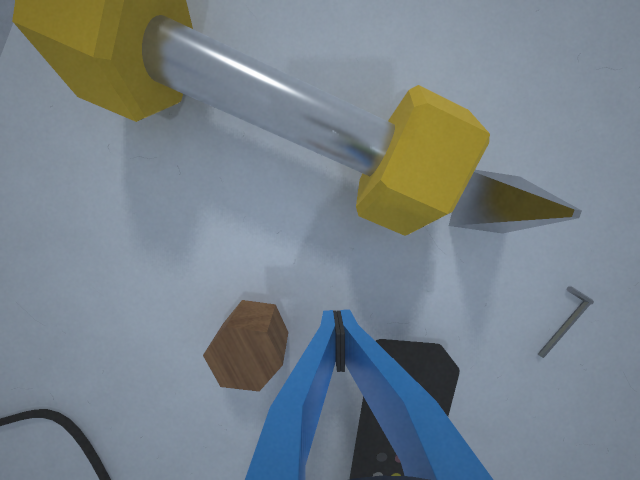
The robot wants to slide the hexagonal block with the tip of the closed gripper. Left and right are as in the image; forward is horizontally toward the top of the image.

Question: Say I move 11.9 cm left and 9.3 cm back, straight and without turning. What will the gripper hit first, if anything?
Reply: The hexagonal block

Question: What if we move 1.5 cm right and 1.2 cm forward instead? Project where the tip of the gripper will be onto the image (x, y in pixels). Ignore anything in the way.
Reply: (363, 307)
